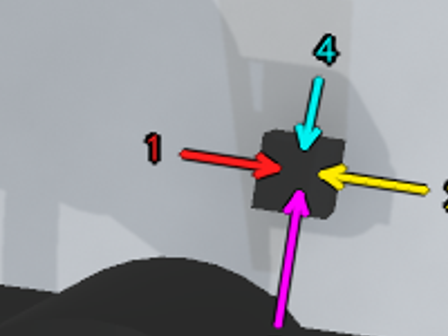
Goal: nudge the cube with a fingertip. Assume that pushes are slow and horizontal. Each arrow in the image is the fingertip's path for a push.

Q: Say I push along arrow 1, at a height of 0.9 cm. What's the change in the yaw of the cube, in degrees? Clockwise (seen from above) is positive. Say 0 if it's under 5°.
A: 0

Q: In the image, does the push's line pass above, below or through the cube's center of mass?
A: Through it

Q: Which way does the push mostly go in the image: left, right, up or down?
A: right

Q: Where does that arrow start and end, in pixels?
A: From (184, 154) to (276, 168)
